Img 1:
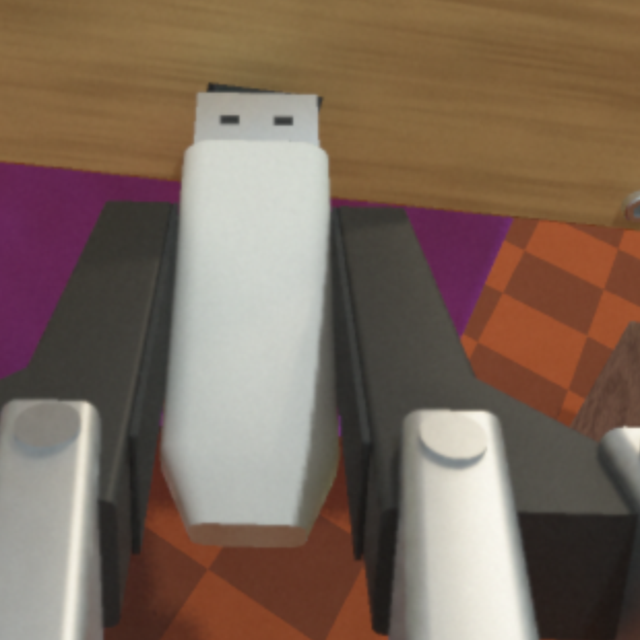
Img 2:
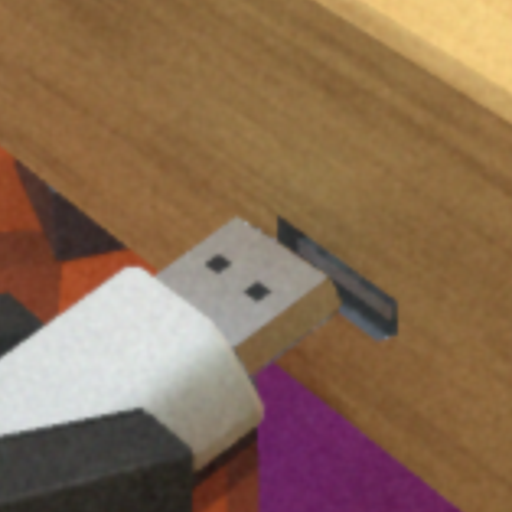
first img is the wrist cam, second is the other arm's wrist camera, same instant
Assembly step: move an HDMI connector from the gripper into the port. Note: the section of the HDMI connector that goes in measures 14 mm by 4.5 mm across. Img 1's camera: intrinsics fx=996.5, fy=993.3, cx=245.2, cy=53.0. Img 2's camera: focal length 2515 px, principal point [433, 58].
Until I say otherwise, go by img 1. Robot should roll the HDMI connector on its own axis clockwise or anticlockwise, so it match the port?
clockwise
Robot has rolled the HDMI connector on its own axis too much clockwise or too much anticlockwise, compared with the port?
anticlockwise
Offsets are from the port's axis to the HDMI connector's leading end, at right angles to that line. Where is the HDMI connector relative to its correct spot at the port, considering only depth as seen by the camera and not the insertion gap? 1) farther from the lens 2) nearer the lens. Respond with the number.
2
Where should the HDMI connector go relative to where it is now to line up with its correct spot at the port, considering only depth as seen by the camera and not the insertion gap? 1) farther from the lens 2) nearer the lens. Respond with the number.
1
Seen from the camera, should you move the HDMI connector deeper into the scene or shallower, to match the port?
Deeper
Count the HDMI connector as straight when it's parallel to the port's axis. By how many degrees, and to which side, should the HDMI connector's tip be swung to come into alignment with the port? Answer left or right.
11 degrees, left
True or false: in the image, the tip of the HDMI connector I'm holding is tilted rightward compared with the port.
True
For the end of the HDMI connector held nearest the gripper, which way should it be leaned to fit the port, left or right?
right
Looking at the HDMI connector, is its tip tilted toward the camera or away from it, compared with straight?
toward
